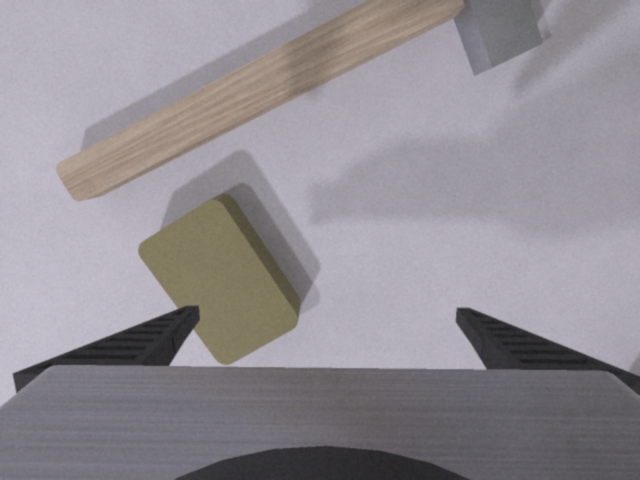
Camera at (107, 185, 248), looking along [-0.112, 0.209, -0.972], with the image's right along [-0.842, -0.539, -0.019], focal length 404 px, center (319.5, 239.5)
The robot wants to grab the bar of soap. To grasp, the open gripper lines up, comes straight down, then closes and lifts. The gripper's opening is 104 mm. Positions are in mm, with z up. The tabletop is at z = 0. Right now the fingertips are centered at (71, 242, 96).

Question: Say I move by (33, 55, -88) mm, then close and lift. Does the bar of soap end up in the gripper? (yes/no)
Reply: yes
